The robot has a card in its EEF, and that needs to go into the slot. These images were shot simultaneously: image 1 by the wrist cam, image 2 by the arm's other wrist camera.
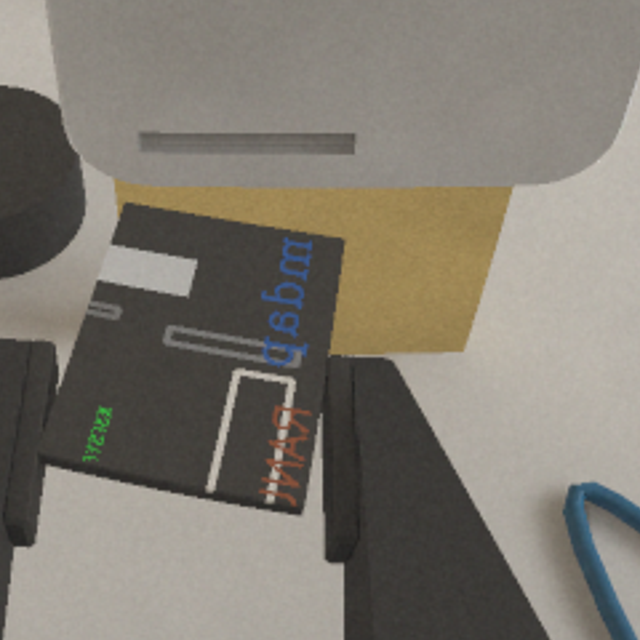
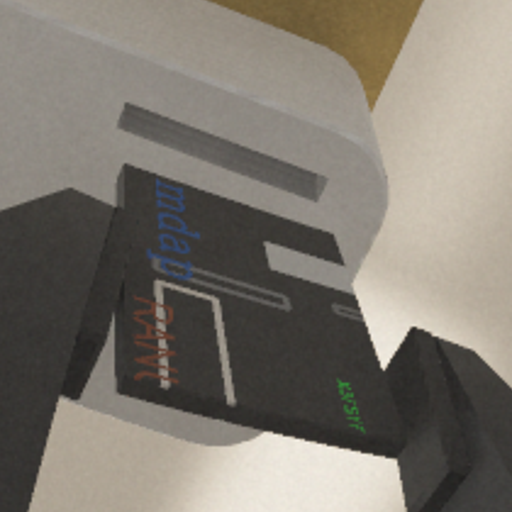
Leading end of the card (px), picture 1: (233, 225)
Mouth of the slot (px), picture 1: (246, 144)
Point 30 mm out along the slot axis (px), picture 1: (244, 361)
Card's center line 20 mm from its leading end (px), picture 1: (196, 378)
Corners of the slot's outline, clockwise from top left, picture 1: (136, 132), (356, 133), (354, 155), (138, 153)
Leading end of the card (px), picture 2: (228, 207)
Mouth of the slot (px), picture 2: (223, 153)
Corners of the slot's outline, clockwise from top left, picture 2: (125, 101), (329, 178), (317, 202), (115, 127)
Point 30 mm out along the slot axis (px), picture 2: (205, 290)
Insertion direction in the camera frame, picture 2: [0.00, -0.33, 0.94]
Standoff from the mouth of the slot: 12.7 mm
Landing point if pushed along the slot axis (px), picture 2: (233, 158)
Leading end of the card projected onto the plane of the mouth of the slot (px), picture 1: (235, 143)
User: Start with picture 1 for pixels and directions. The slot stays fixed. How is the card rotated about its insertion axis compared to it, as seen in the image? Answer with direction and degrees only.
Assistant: clockwise 3 degrees
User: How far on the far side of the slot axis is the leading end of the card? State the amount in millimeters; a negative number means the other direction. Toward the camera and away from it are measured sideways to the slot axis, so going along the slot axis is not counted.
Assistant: -0.1
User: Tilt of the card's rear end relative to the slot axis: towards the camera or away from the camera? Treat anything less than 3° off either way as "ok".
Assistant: ok
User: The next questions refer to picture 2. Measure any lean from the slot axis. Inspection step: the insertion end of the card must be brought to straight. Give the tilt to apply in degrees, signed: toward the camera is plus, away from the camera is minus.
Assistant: -4°
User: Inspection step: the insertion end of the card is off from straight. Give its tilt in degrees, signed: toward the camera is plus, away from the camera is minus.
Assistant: 4°
